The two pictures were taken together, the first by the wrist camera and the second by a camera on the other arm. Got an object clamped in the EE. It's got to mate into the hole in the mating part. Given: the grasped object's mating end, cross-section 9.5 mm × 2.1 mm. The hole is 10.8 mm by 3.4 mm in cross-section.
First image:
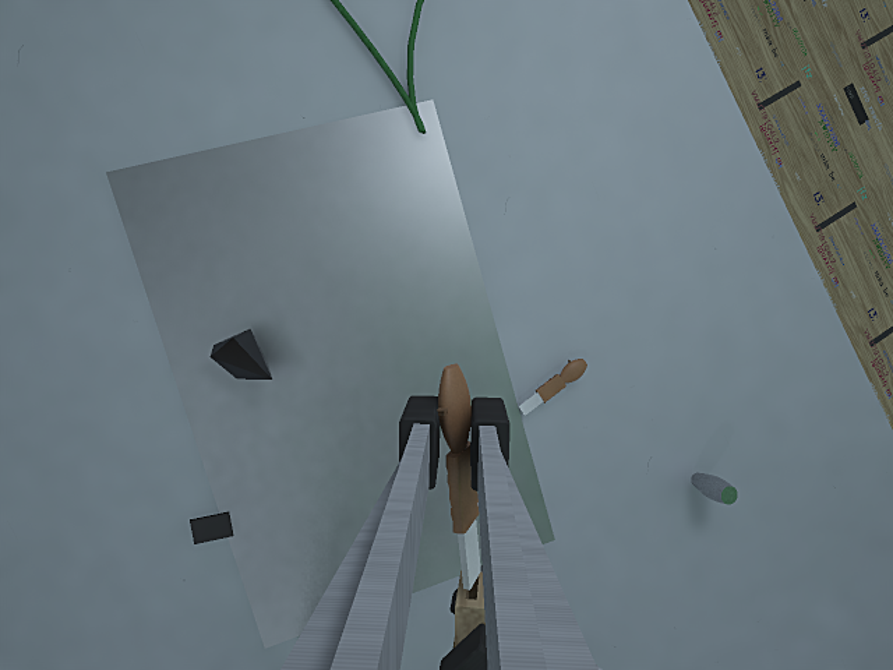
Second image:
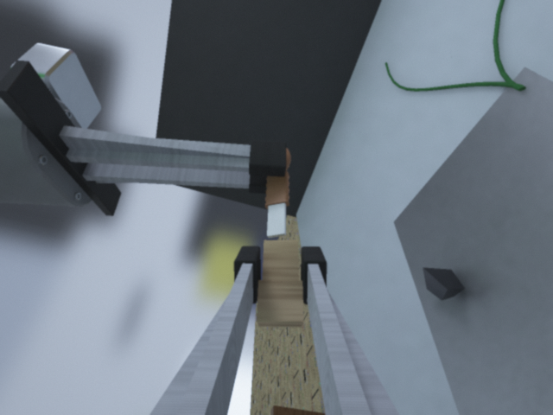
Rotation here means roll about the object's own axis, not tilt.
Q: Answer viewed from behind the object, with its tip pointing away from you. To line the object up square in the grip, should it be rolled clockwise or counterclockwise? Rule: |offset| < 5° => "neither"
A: counterclockwise
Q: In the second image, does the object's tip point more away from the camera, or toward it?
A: toward
